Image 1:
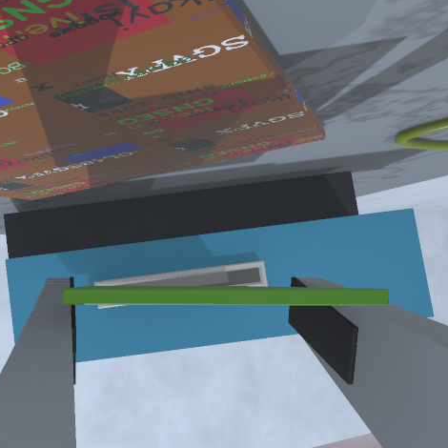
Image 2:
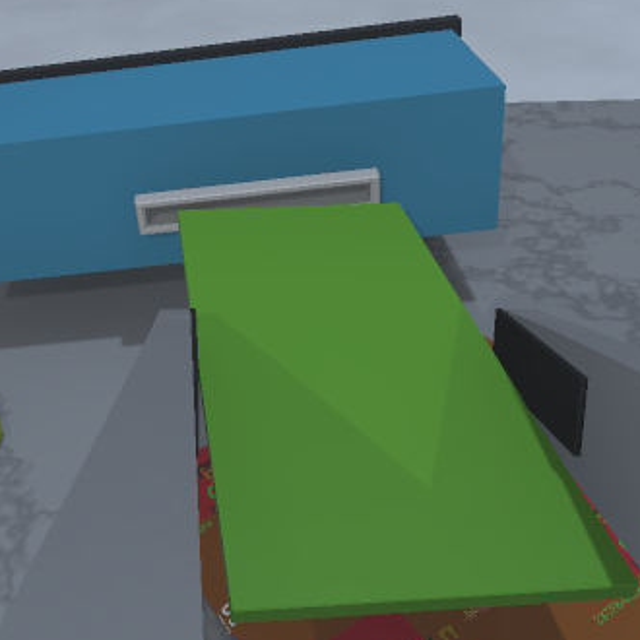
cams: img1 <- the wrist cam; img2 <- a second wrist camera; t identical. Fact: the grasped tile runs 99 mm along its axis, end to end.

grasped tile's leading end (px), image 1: (164,290)
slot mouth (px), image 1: (181,284)
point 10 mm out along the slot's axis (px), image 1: (187,284)
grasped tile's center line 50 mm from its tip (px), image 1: (183,292)
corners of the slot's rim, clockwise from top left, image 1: (101,287), (259,267), (261,281), (103,301)
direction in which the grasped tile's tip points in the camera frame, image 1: [0.07, 0.12, 0.99]
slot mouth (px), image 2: (257,206)
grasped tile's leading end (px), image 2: (288,211)
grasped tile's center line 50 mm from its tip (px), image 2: (341,350)
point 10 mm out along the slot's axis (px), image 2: (261,228)
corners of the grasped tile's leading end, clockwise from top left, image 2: (177,209), (398,202), (397,212), (177,219)
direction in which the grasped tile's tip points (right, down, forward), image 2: [-0.07, -0.48, 0.87]
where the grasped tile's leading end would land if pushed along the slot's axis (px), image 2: (286,199)
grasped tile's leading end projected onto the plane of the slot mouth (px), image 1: (161,289)

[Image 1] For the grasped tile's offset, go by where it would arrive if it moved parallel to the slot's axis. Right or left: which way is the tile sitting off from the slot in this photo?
left

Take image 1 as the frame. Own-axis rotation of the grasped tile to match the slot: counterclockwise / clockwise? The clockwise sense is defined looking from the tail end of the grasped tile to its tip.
counterclockwise

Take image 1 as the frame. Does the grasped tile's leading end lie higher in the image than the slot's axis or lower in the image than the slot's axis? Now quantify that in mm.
lower, 1.8 mm

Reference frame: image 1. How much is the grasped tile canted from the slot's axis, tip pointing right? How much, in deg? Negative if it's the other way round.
+4

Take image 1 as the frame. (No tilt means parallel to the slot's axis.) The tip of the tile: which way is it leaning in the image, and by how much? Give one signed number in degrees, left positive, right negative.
-4°
